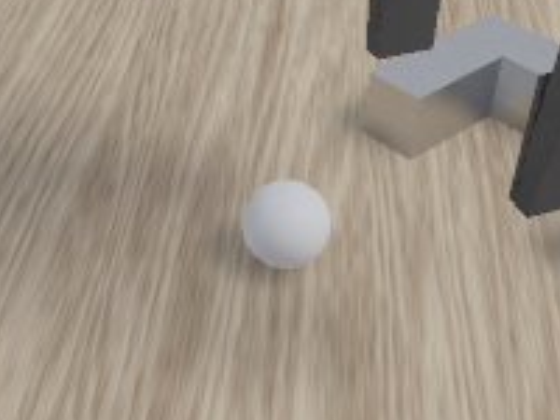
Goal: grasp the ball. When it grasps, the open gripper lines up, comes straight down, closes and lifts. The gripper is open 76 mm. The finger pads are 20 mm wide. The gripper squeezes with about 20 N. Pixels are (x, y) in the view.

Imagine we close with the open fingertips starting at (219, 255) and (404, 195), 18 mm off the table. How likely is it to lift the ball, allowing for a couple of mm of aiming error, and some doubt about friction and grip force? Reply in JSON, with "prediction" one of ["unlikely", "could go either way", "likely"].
{"prediction": "likely"}
